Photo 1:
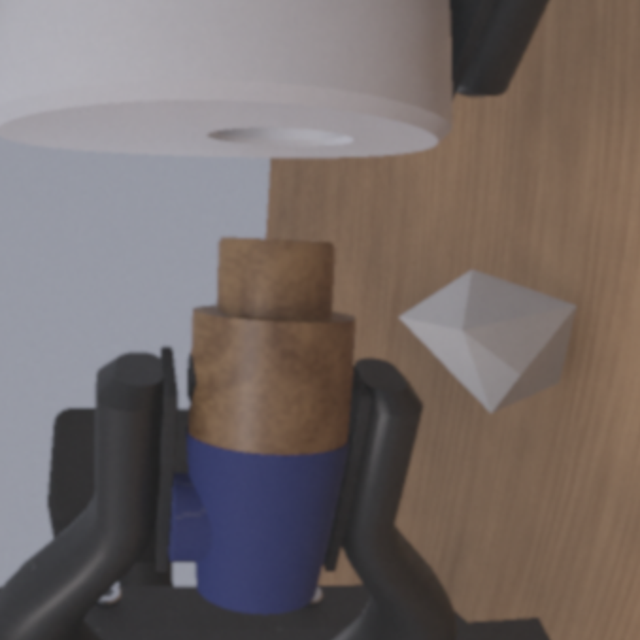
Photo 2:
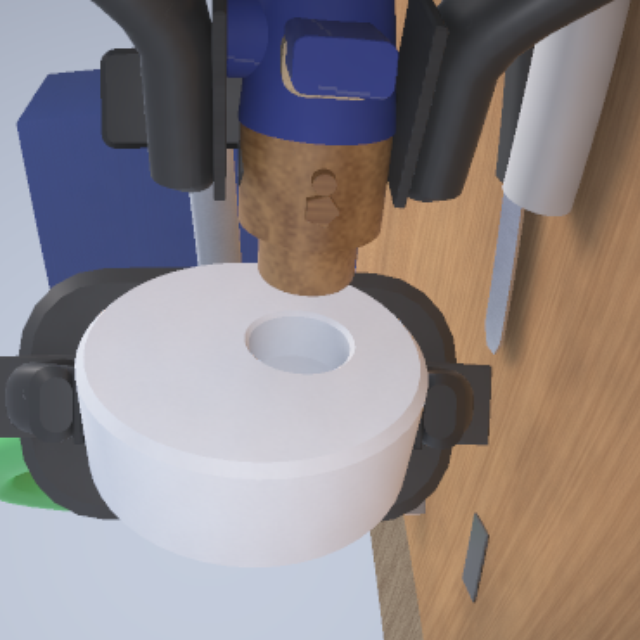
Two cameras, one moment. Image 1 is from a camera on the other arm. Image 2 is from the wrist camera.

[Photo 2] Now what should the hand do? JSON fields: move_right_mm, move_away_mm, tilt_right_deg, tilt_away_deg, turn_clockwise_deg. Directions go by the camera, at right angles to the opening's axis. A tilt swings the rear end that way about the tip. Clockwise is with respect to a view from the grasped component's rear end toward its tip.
{"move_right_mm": 0.1, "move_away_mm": 0.1, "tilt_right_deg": 0, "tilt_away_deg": 0, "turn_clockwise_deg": 0}

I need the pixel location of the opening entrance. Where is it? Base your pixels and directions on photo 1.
x=280, y=137

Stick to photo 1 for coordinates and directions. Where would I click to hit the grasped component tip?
x=277, y=239

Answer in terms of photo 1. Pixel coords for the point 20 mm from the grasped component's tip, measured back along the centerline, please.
x=268, y=426

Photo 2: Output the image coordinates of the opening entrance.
x=299, y=340

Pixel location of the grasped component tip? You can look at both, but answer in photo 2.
x=305, y=272

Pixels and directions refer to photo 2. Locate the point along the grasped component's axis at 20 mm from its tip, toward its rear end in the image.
x=316, y=124

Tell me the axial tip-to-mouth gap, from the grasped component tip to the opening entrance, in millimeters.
10.7

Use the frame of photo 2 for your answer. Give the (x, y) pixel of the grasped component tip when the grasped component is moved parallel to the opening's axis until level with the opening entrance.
x=299, y=340

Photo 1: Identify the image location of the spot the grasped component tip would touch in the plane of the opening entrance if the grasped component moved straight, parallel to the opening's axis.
x=278, y=137
